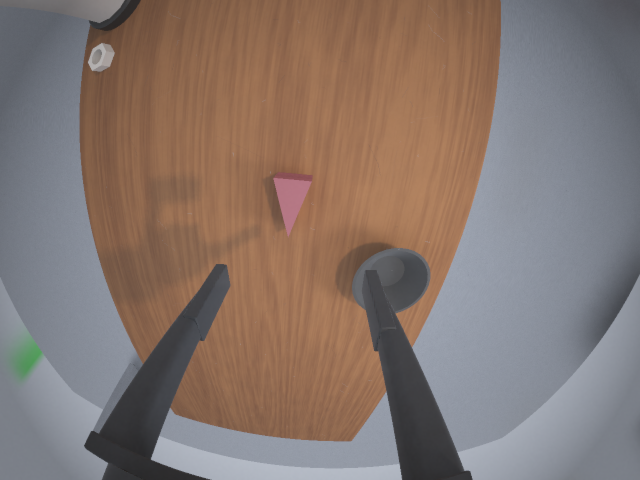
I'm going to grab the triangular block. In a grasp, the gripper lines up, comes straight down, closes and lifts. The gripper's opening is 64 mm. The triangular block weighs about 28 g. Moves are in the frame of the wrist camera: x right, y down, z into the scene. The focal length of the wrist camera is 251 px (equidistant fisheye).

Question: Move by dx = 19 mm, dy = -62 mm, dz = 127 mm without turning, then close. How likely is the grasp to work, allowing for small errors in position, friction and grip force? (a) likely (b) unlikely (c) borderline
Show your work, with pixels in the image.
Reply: Open fingertips: (294, 194) and (359, 197)
Their height above the table: 16 mm
Way in: a finger hits the triangular block at (287, 204).
Answer: b
